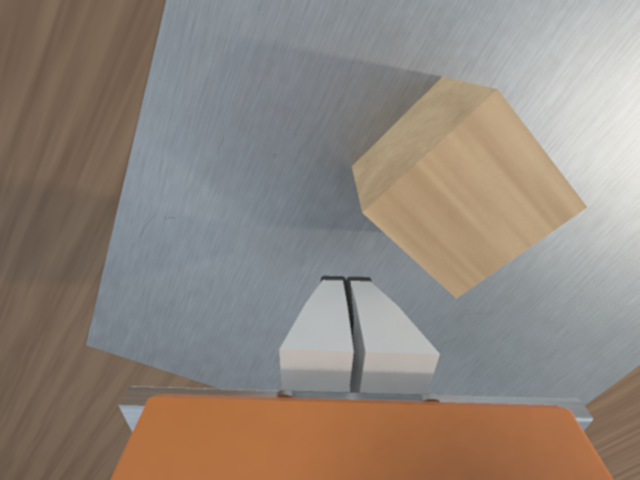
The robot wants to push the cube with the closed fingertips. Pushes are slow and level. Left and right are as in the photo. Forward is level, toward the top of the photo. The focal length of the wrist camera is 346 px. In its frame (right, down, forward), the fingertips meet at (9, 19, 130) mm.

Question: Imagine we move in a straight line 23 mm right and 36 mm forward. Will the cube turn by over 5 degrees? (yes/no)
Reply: yes
